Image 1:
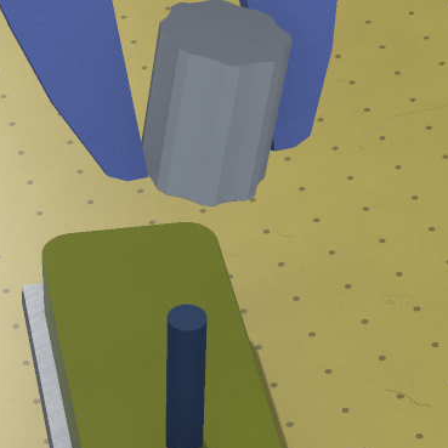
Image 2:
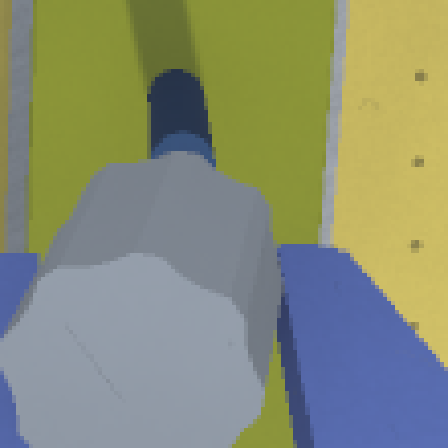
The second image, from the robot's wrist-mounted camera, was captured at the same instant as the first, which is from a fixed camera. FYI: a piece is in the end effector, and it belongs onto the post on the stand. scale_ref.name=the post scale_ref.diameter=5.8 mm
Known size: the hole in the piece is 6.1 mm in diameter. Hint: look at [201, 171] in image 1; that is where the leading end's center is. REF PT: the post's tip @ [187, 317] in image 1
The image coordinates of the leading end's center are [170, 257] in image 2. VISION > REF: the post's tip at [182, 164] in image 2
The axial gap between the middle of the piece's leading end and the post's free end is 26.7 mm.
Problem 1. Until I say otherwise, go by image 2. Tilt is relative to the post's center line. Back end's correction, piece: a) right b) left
a
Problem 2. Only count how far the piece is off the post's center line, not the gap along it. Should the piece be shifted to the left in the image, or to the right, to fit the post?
It should be shifted to the right.
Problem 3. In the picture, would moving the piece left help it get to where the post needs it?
No
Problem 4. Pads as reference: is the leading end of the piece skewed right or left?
Right
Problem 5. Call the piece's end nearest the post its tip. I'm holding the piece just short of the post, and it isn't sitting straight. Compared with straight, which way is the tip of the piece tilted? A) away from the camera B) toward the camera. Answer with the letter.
B
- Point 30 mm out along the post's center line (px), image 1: [190, 153]
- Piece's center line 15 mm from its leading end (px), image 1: [218, 77]
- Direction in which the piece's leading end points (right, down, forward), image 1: [-0.21, 0.78, 0.58]
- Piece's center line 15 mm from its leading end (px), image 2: [143, 335]
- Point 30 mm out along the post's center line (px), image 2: [192, 271]
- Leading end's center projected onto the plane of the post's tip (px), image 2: [164, 164]
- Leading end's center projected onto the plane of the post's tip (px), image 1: [197, 315]
